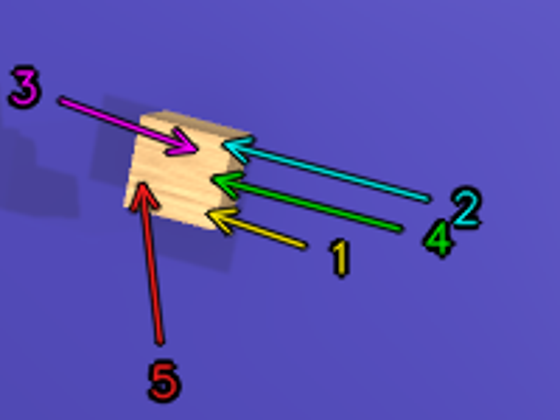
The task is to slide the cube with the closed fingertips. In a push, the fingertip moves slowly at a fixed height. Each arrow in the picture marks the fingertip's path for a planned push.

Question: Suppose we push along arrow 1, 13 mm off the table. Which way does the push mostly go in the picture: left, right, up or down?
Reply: left

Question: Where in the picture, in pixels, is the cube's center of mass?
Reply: (189, 168)

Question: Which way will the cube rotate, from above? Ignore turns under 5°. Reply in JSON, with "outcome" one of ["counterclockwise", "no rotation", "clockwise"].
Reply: {"outcome": "clockwise"}
